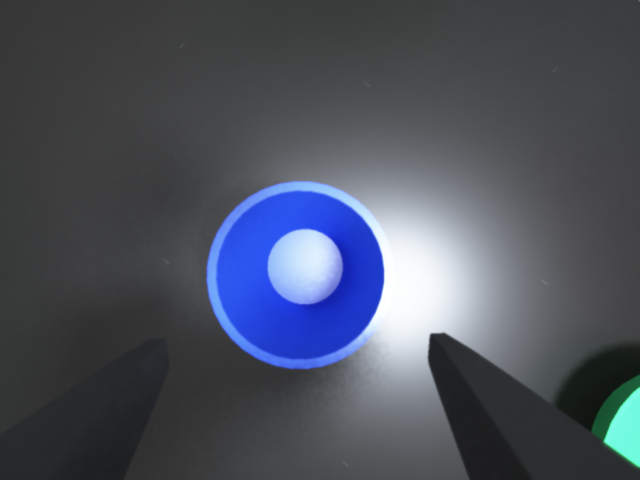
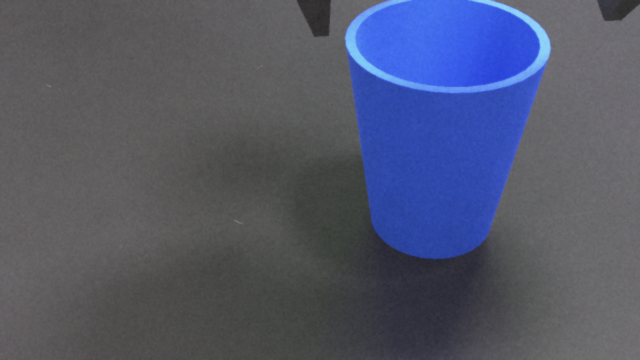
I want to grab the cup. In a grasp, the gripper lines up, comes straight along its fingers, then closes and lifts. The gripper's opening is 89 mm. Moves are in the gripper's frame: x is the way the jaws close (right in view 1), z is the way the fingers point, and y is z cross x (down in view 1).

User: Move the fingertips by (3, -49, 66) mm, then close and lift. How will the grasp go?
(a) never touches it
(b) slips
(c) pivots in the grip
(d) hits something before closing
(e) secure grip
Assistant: b
